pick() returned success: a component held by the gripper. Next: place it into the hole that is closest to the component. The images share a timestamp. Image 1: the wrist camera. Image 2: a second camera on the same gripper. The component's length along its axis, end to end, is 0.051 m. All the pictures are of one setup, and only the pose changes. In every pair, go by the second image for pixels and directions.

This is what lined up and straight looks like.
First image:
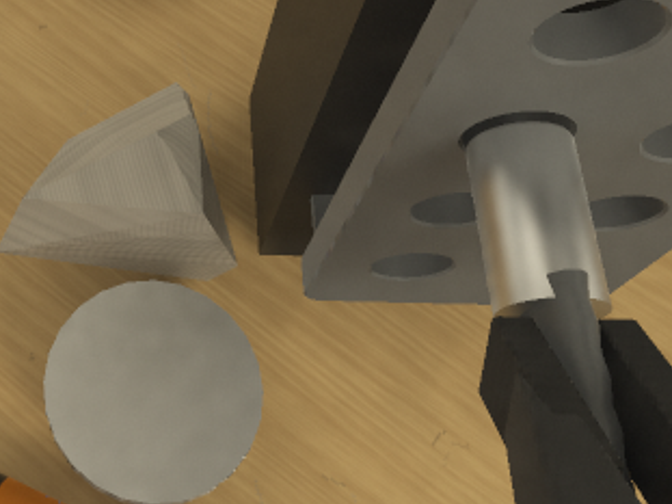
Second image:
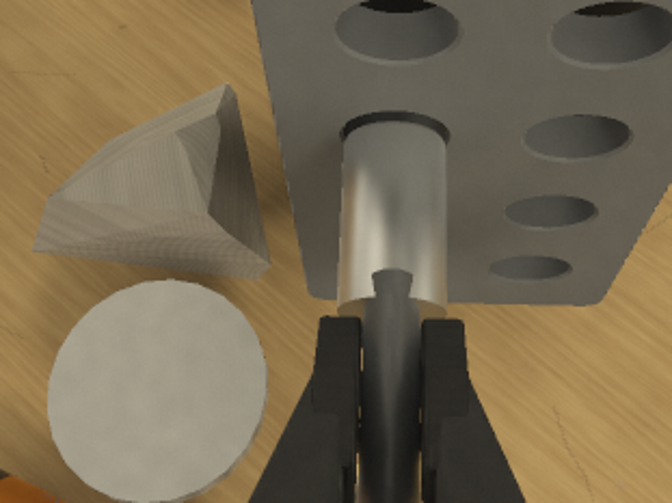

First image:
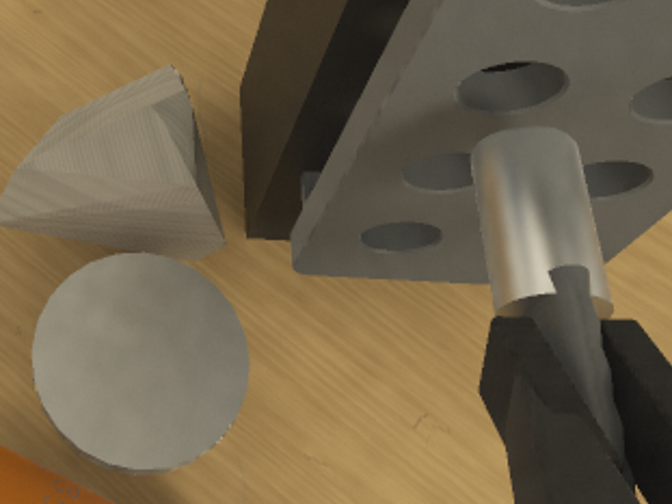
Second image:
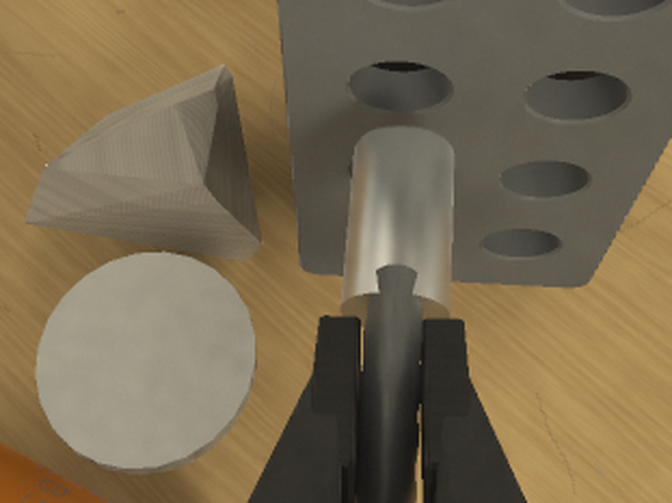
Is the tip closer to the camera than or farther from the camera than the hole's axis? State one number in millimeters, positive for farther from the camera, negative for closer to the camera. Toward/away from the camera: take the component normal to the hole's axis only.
2.5
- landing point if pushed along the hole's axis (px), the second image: (406, 98)
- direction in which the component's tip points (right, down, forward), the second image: [0.07, -0.82, 0.56]

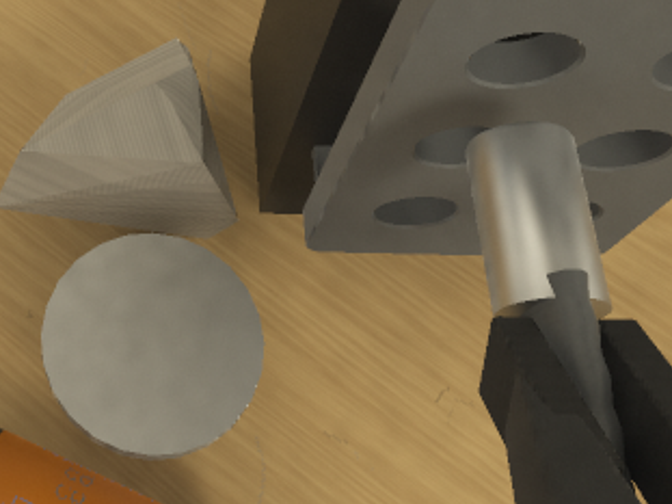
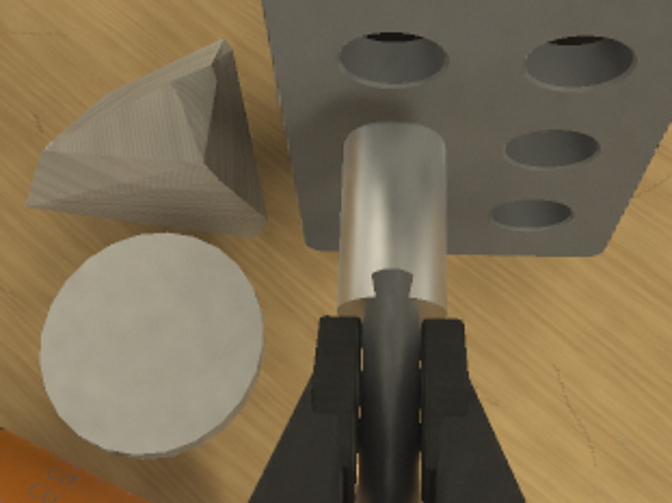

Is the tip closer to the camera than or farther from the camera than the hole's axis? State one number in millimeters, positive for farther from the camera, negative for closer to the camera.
8.3
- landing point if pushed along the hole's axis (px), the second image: (395, 89)
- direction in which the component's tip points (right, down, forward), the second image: [0.03, -0.87, 0.50]

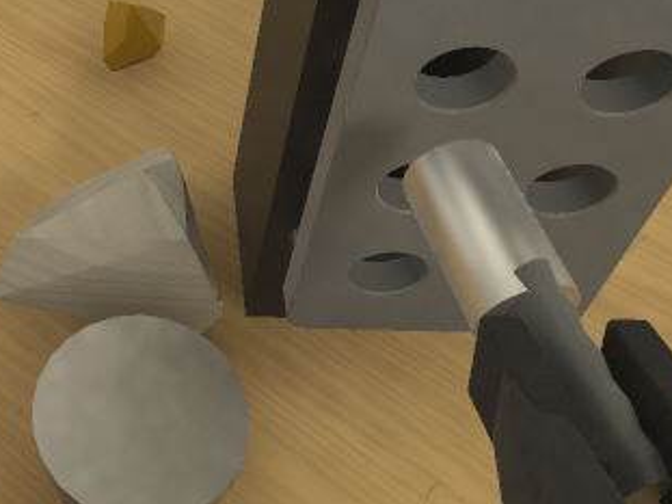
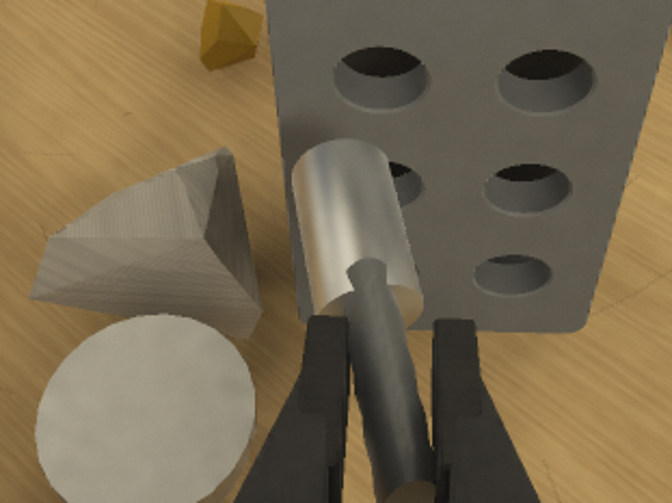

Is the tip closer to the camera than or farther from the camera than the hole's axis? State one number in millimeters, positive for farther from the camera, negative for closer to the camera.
1.1
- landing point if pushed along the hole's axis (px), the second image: (344, 84)
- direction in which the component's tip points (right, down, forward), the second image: [-0.18, -0.72, 0.67]
